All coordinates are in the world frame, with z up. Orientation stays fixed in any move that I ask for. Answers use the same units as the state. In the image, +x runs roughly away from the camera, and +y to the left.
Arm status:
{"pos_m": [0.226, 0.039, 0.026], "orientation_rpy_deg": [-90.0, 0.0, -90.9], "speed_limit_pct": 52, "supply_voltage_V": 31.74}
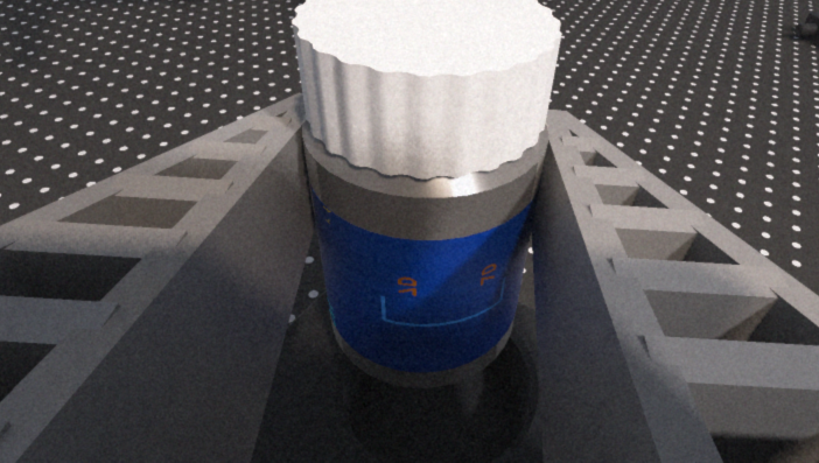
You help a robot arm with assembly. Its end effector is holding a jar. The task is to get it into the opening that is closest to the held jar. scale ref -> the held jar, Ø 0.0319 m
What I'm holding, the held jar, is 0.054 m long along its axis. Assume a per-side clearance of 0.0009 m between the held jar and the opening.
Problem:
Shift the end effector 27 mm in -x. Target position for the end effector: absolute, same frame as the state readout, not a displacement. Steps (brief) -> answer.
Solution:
Now at [0.226, 0.039, 0.026]
Move by [-0.027, 0.000, 0.000]
x: 0.226 - 0.027 = 0.199
y: 0.039 + 0.000 = 0.039
z: 0.026 + 0.000 = 0.026
Answer: [0.199, 0.039, 0.026]
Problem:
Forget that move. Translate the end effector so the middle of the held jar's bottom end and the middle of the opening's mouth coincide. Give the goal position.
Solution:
[0.219, 0.036, 0.017]
